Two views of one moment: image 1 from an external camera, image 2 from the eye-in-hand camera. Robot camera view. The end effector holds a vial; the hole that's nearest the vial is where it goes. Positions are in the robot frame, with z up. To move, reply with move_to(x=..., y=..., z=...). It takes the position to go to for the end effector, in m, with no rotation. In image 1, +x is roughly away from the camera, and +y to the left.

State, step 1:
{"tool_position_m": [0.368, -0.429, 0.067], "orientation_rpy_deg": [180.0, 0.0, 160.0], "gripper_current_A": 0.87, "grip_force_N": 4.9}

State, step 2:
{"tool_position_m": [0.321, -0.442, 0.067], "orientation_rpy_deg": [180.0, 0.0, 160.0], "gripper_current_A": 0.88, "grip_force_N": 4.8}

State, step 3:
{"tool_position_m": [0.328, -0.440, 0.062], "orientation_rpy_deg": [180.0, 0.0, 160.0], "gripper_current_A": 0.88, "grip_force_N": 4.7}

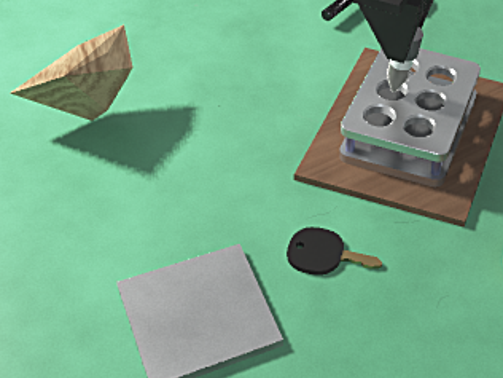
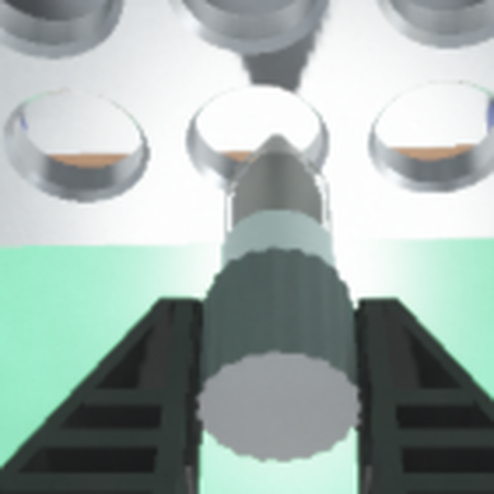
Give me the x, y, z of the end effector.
[0.328, -0.440, 0.062]
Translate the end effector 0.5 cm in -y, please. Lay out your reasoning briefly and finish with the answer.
Now at [0.328, -0.440, 0.062]
Move by [0.000, -0.005, 0.000]
x: 0.328 + 0.000 = 0.328
y: -0.440 - 0.005 = -0.445
z: 0.062 + 0.000 = 0.062
So: move_to(x=0.328, y=-0.445, z=0.062)
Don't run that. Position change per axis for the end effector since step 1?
[-0.040, -0.011, -0.005]
